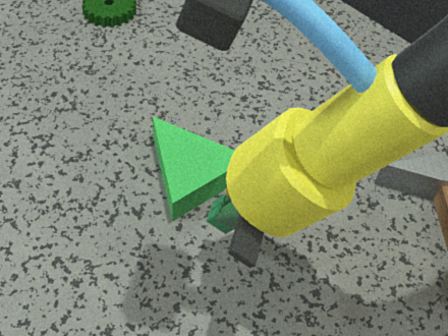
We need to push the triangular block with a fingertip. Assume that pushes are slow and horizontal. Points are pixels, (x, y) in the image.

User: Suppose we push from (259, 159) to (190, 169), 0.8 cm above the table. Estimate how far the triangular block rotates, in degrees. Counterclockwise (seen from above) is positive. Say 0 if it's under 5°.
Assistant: -26
